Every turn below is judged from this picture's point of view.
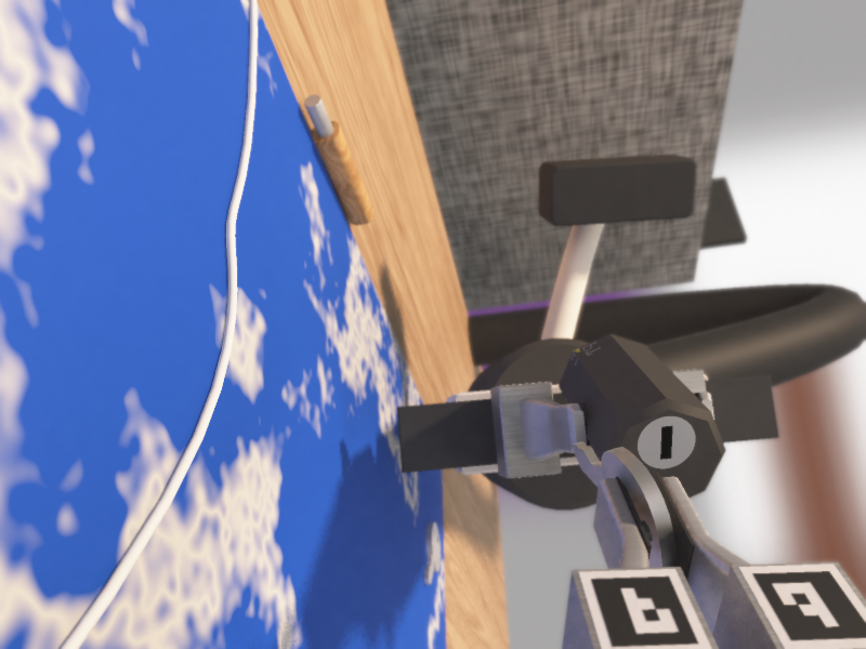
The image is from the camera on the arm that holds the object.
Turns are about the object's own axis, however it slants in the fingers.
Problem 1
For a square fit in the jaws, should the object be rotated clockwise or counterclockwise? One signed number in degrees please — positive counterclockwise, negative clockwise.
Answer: -14
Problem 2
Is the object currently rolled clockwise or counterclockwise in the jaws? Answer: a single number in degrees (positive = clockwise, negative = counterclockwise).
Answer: -14
